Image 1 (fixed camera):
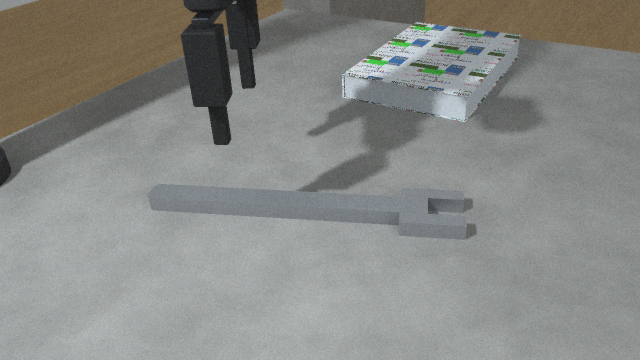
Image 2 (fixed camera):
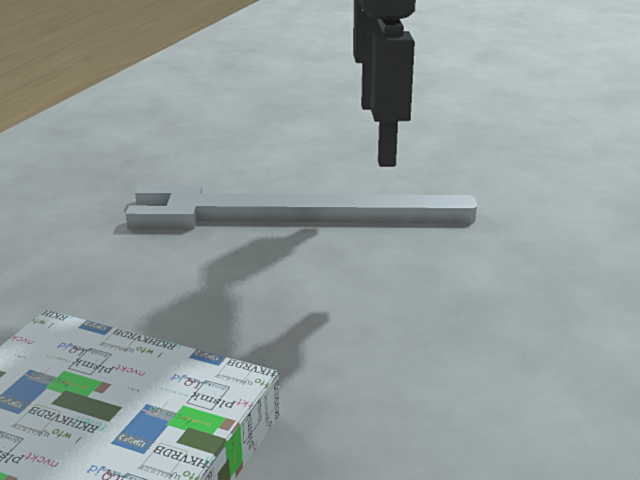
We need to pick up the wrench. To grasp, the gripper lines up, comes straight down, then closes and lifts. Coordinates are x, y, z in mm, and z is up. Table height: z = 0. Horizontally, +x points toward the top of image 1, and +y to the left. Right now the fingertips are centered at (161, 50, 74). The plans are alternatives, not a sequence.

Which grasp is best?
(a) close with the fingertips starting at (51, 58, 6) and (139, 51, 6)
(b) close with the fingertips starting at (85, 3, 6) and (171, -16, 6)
(b)
